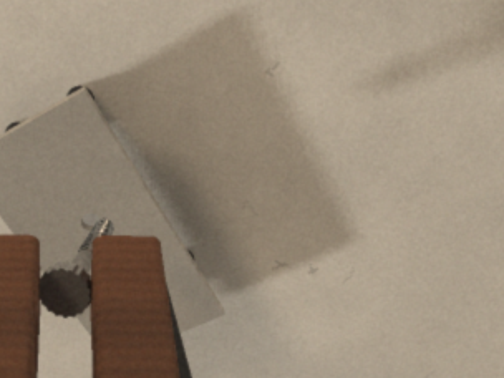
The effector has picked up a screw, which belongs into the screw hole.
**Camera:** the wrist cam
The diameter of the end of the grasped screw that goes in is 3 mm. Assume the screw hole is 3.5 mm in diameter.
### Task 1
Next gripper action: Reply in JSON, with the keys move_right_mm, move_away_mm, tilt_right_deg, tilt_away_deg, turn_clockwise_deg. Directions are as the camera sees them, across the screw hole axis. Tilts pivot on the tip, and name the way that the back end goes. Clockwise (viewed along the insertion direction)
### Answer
{"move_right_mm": -2.3, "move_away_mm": 6.0, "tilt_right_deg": 11, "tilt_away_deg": 8, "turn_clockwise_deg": 0}

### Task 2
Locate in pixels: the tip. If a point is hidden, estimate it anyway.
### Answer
[104, 226]

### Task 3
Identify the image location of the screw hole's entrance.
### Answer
[90, 222]

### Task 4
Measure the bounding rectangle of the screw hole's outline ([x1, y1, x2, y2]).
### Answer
[80, 213, 101, 230]

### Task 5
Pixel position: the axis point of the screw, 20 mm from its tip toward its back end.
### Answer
[71, 280]

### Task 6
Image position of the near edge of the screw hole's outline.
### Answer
[91, 213]

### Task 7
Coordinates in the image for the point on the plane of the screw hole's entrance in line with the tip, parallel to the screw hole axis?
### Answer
[108, 192]
